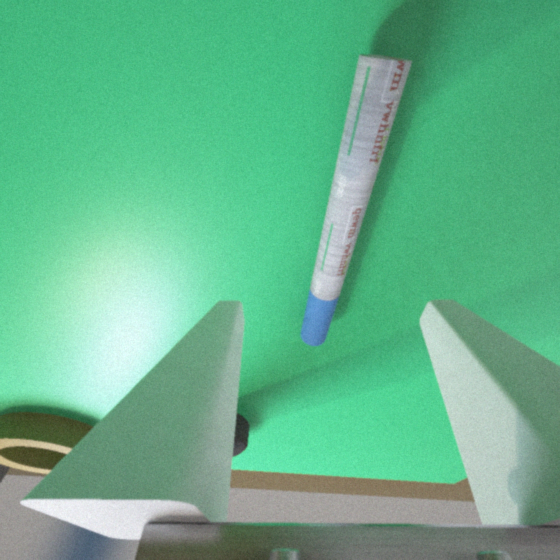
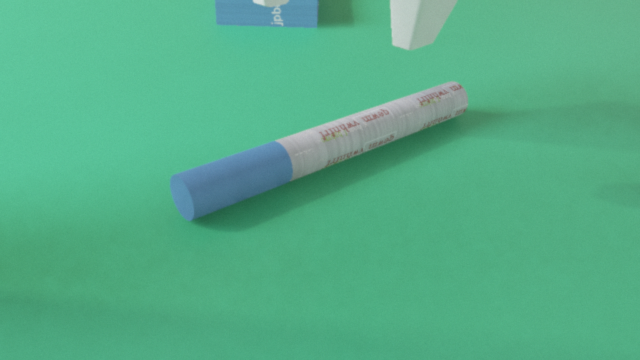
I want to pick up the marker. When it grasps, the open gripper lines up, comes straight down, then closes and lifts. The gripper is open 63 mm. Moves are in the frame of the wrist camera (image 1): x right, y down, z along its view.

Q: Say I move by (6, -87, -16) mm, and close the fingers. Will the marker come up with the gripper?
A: No

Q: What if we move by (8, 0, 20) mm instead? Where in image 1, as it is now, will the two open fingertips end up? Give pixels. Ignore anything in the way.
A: (267, 306) and (417, 305)

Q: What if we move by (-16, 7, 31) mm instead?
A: (217, 318) and (354, 318)

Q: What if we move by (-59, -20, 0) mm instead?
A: (74, 256) and (253, 255)

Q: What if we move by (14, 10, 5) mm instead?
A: (283, 337) and (455, 337)

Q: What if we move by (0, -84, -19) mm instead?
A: (234, 25) and (456, 21)

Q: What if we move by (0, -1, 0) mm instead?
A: (243, 309) and (423, 309)

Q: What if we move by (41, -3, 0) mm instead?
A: (360, 302) and (542, 302)

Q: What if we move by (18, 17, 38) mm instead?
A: (290, 339) and (422, 338)
